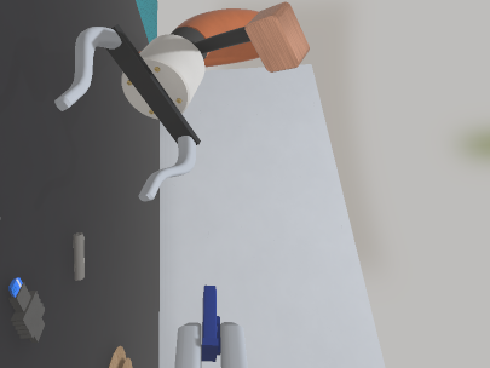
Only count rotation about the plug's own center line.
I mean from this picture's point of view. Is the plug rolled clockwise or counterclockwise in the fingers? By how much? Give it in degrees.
4° clockwise
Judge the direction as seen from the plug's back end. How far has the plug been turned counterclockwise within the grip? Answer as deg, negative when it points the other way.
-4
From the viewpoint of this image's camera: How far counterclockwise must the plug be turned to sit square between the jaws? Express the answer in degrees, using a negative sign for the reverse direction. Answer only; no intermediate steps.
4
